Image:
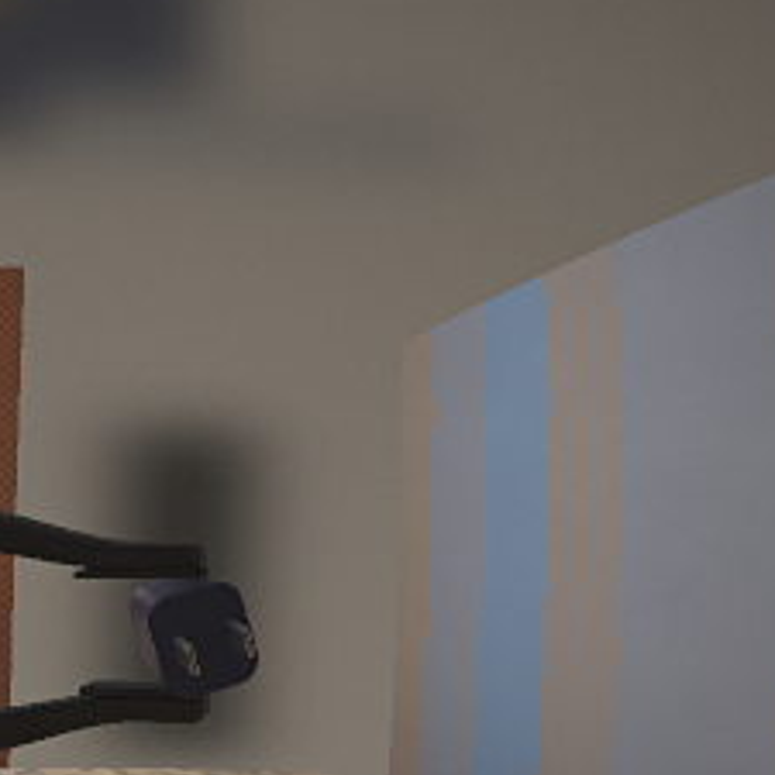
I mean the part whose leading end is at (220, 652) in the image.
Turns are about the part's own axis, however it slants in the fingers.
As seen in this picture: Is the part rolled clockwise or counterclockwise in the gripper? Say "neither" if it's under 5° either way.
Counterclockwise
